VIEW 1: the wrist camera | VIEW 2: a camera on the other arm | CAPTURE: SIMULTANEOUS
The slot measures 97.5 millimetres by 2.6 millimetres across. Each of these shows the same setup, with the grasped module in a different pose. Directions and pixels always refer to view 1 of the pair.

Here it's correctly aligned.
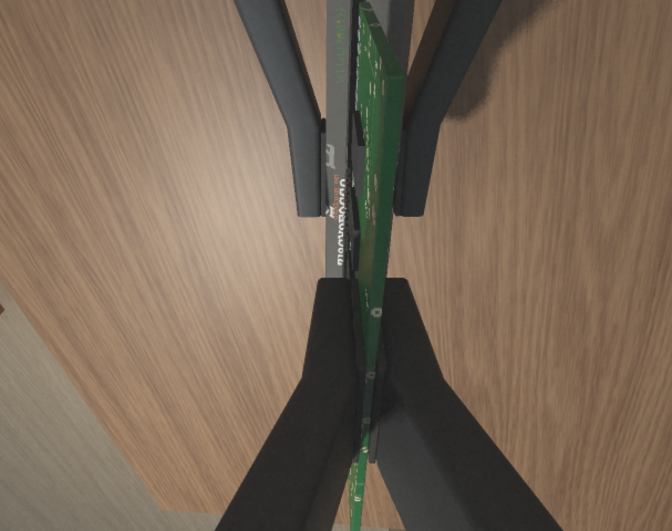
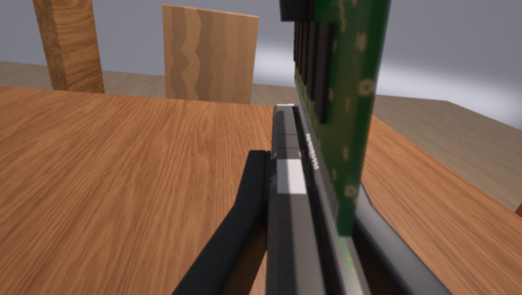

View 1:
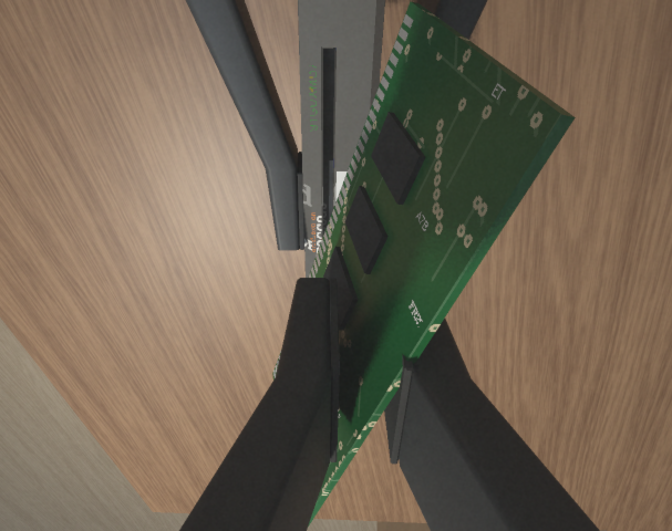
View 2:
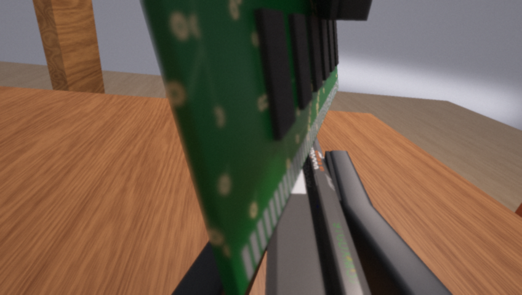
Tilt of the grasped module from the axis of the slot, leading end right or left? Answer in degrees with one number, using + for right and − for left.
-8

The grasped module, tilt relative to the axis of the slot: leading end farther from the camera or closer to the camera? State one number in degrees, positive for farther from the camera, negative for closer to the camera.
-4

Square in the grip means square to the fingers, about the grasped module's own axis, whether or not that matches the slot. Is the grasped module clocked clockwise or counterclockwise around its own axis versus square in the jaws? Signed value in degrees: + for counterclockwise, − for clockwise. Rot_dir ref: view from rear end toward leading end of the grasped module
-17

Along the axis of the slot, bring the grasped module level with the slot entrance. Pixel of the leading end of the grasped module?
[322, 209]

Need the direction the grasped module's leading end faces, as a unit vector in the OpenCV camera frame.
[-0.14, -0.65, 0.74]

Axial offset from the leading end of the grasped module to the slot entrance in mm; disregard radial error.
12.6 mm

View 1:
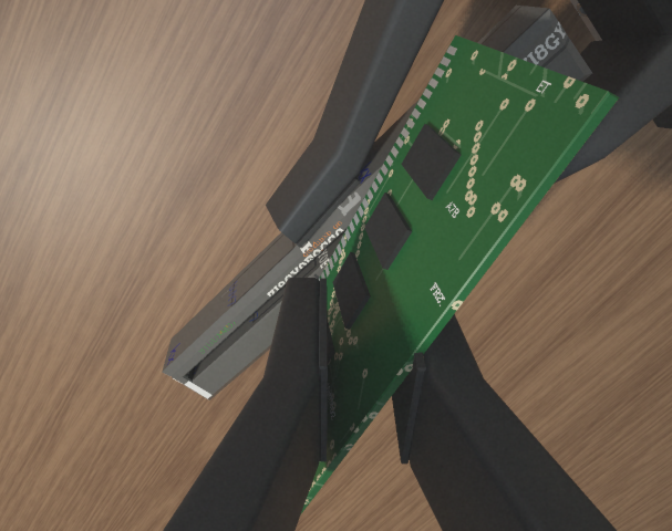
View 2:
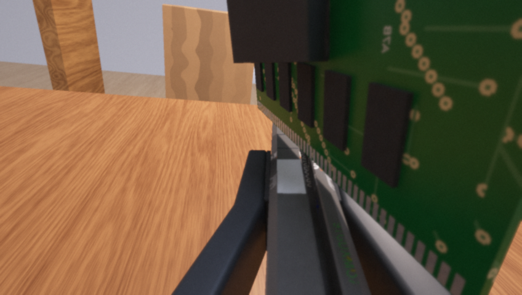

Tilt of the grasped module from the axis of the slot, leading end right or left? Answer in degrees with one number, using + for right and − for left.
-2

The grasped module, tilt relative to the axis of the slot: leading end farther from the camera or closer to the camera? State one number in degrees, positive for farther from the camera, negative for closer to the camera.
-3

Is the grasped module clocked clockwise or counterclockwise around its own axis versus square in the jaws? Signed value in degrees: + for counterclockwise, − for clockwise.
-26

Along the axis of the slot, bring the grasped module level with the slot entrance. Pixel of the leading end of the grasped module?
[335, 246]

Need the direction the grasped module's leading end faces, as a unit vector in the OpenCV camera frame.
[-0.08, -0.54, 0.84]

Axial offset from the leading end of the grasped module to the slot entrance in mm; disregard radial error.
2.6 mm
